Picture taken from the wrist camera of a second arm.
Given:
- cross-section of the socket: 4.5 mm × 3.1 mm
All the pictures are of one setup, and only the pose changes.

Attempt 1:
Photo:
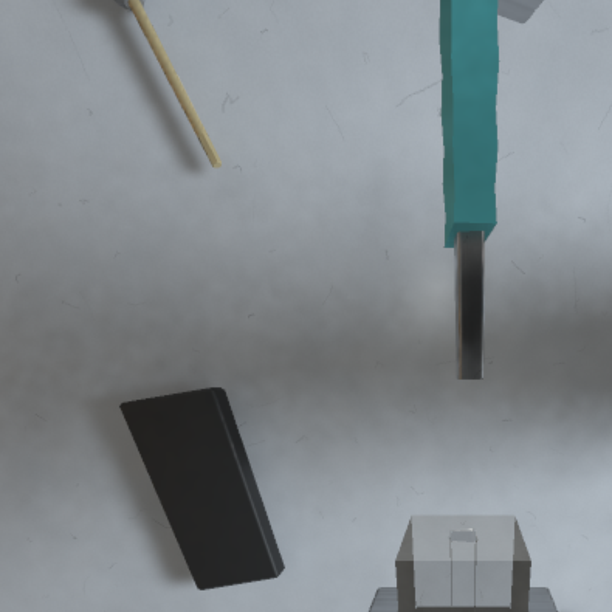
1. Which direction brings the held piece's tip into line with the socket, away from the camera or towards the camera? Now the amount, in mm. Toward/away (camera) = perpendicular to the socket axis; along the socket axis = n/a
towards, 2.6 mm
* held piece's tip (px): (469, 379)
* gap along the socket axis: 17.6 mm

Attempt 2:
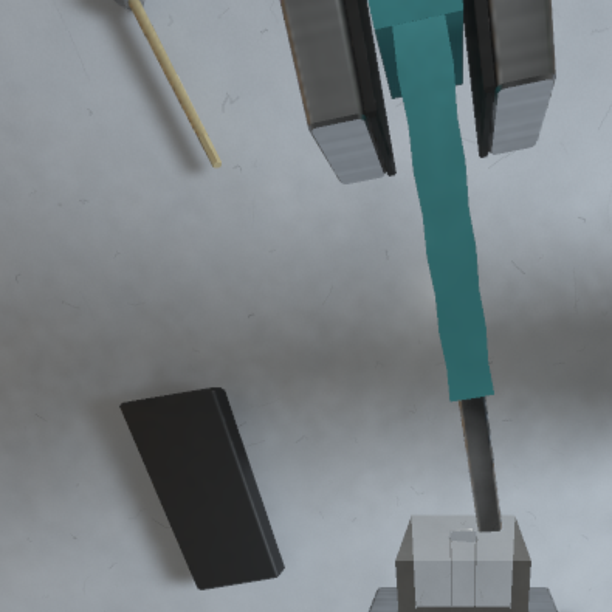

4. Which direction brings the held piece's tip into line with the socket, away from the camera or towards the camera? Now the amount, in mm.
away, 5.4 mm
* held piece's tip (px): (489, 527)
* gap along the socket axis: 2.9 mm

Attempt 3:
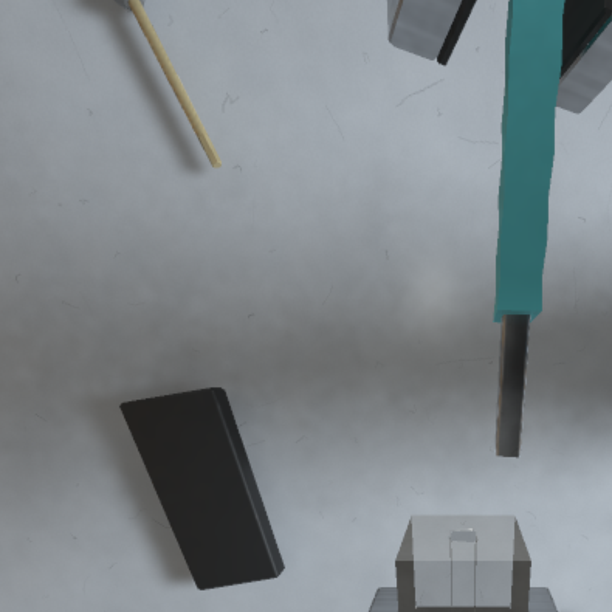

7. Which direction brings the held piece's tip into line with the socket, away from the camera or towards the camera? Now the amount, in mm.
away, 1.5 mm
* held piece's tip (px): (506, 454)
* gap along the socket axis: 10.1 mm

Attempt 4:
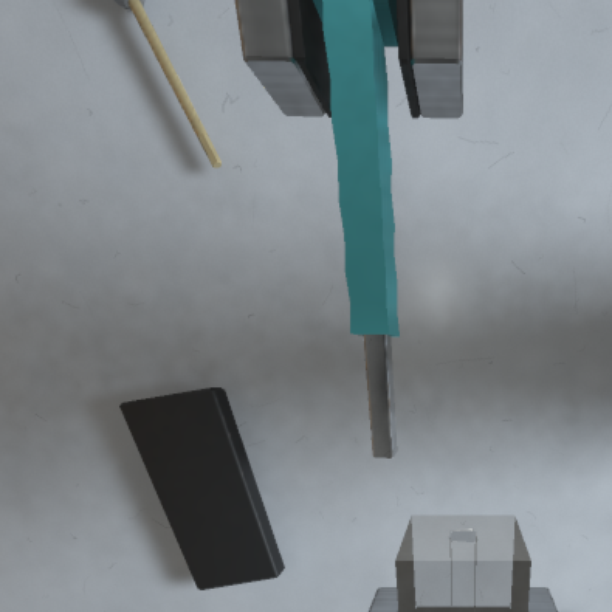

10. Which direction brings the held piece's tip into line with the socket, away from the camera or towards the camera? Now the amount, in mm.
towards, 5.8 mm
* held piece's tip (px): (385, 455)
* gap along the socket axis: 8.8 mm

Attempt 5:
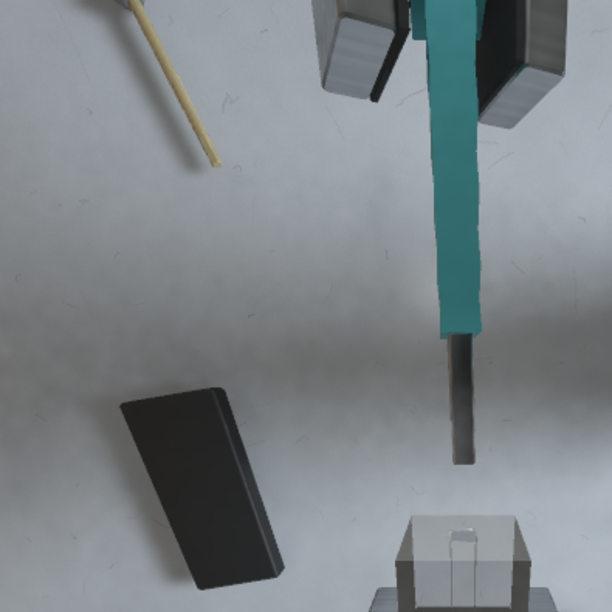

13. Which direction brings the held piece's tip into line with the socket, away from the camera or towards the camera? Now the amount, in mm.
towards, 1.4 mm
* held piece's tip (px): (463, 462)
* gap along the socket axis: 8.6 mm
